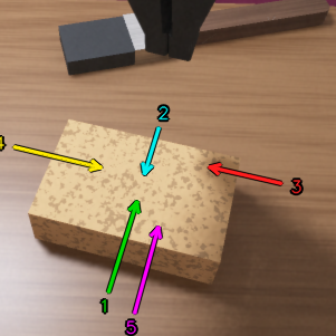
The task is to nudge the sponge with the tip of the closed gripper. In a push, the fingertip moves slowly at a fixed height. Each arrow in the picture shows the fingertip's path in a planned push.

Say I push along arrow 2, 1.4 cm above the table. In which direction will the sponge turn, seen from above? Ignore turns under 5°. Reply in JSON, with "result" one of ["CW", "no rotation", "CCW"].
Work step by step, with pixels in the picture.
The push goes from (158, 128) to (144, 173).
In the picture, it goes mostly down.
The center of mass is at (137, 198).
The push's line passes through the center of mass.
Pushing down, through the center of mass, slides it with almost no turn.
Answer: {"result": "no rotation"}
